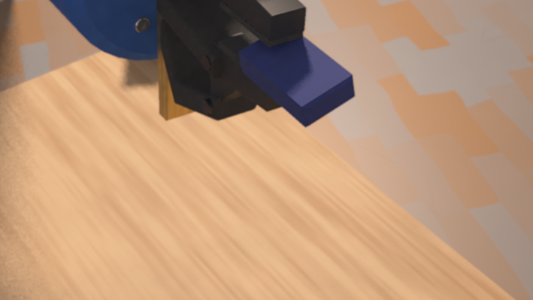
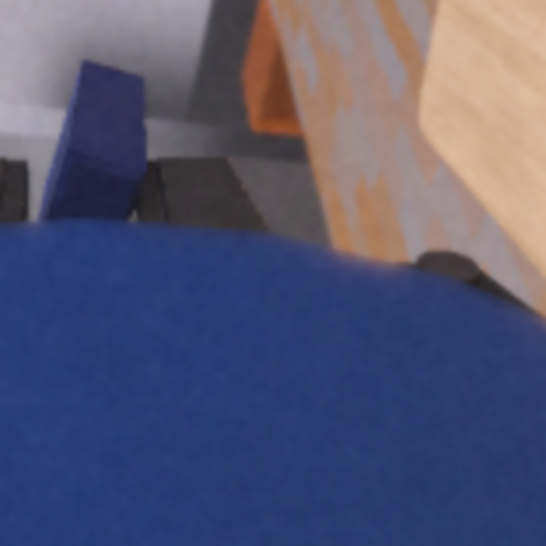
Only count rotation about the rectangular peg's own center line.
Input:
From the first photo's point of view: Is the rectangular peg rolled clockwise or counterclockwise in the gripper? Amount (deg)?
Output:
16 degrees counterclockwise

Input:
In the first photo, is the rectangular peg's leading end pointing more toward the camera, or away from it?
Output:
toward

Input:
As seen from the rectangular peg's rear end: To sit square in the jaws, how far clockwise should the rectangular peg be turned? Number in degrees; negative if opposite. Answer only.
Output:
-16
